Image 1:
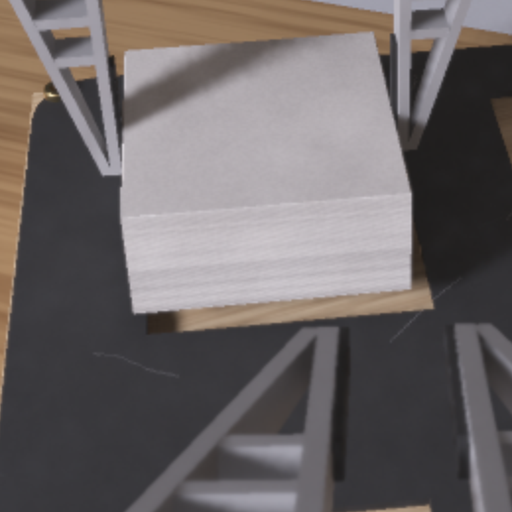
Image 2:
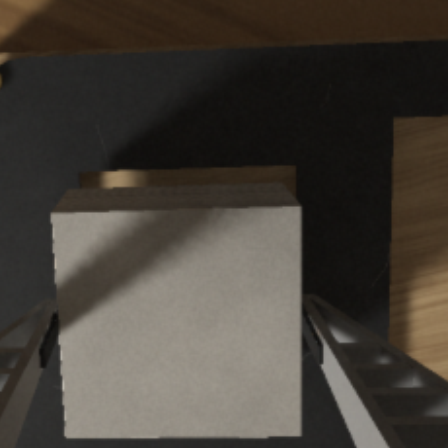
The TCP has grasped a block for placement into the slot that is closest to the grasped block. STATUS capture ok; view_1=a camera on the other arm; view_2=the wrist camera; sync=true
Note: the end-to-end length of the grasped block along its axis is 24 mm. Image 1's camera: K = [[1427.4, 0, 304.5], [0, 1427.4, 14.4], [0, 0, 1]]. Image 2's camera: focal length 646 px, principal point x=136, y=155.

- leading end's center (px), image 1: x=263, y=209
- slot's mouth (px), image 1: x=280, y=224
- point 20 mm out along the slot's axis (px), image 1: x=276, y=148
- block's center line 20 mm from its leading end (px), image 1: x=258, y=132
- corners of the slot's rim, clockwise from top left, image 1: x=146, y=151, x=394, y=130, x=435, y=308, x=146, y=334
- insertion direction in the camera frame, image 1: [0.03, 0.83, 0.55]
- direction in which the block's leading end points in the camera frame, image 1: [0.03, 0.83, 0.55]
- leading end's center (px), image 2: x=177, y=286
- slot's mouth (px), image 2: x=190, y=273
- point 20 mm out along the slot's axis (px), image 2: x=192, y=302
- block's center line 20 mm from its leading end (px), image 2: x=178, y=319
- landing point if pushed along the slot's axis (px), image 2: x=177, y=279
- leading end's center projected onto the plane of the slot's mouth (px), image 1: x=264, y=230

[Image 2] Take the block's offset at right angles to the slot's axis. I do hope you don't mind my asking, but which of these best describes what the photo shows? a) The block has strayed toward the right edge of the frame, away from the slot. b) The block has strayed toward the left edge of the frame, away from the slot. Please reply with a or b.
b

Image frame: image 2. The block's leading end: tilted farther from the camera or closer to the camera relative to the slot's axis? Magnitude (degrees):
0°

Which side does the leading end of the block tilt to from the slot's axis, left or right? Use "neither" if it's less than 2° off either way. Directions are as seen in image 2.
neither

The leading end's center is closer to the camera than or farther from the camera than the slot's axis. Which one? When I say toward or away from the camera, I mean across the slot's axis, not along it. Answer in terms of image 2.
farther

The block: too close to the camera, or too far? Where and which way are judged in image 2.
Too far
